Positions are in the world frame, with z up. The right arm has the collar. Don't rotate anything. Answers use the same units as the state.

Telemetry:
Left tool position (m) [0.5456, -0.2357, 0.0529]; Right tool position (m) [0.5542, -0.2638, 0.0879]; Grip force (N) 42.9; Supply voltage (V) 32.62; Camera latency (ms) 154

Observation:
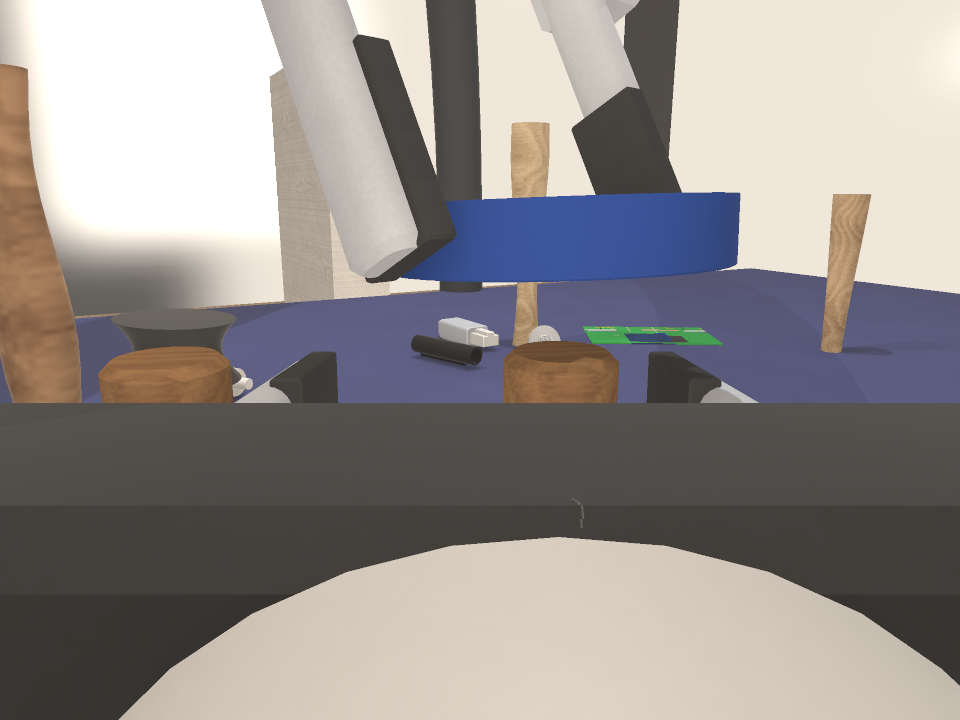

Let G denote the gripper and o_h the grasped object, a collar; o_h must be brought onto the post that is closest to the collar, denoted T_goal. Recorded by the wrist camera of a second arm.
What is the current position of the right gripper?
[0.5542, -0.2638, 0.0879]
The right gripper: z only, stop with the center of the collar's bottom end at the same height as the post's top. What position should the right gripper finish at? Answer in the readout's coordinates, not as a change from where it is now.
[0.5542, -0.2638, 0.0700]
